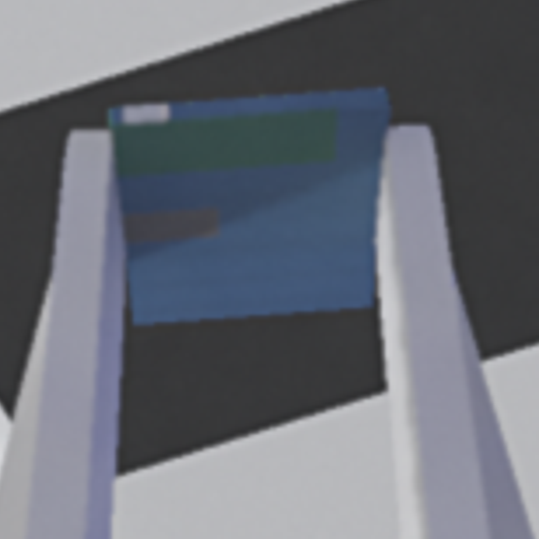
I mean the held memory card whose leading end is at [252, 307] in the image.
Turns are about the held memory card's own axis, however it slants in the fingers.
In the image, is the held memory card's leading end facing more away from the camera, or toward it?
Away

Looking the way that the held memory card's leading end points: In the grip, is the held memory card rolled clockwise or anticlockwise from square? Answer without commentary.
Anticlockwise
